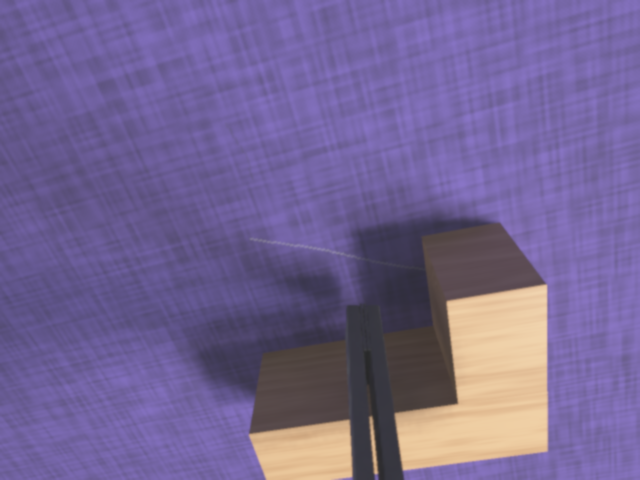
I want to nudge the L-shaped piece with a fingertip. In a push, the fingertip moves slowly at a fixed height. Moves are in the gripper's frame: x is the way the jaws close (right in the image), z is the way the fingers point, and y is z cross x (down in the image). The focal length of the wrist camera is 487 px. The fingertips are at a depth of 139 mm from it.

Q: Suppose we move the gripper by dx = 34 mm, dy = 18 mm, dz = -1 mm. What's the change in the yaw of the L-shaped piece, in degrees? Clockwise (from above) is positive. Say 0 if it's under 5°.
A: 16

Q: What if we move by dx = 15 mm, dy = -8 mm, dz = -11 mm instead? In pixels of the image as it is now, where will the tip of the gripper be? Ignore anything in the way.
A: (424, 323)

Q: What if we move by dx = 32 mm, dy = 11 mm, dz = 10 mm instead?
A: (460, 325)

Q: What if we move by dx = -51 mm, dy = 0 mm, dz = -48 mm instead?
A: (125, 477)
